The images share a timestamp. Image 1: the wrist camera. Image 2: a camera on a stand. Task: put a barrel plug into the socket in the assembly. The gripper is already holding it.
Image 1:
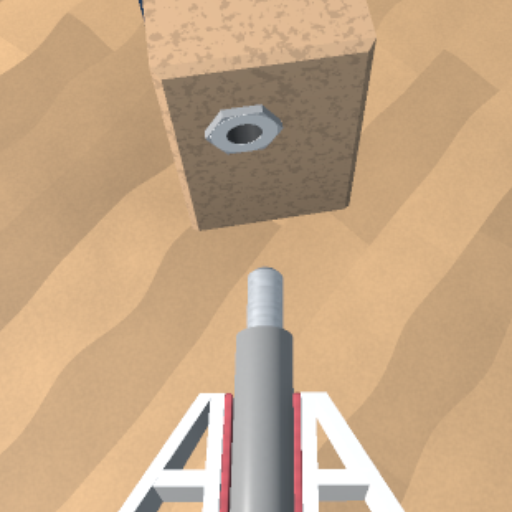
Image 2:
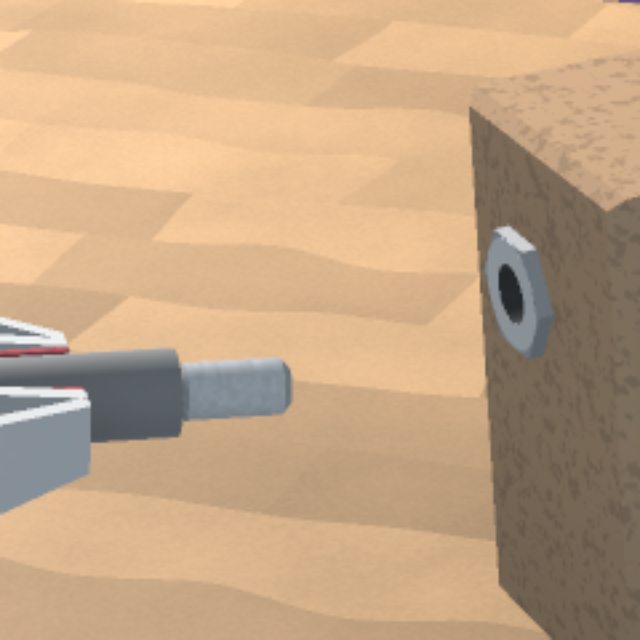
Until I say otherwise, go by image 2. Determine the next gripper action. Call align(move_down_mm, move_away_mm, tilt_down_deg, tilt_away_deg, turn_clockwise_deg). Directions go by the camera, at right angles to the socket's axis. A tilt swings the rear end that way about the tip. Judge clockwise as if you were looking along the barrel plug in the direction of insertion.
align(-3.5, -1.9, 10, -6, 0)
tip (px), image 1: [265, 272]
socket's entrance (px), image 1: [244, 134]
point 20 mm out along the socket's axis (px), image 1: [262, 240]
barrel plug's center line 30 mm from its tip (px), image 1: [262, 469]
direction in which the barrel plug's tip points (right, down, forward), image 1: [0.00, -0.82, 0.57]
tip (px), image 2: [288, 385]
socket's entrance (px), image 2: [511, 294]
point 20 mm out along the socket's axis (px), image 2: [322, 339]
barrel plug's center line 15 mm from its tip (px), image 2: [133, 395]
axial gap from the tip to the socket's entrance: 23.7 mm
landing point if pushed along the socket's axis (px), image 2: [512, 330]
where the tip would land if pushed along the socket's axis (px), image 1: [244, 146]
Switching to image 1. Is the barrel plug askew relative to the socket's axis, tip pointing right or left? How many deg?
right, 9 deg
